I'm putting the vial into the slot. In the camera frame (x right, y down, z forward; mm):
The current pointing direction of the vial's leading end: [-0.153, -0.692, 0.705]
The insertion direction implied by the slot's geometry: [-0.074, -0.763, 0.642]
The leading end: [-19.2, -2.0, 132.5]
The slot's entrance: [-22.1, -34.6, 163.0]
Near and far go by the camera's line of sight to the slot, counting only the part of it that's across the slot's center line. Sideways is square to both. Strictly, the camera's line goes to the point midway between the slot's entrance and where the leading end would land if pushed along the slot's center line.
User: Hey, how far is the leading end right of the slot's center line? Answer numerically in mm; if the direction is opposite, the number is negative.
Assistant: -0.7
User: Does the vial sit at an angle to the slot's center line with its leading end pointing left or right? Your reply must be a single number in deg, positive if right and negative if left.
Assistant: -4
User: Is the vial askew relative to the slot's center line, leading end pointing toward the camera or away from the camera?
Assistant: Away
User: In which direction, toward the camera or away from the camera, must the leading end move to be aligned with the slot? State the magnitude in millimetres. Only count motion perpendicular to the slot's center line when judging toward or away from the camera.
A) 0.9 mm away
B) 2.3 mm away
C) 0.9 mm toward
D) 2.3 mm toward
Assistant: B
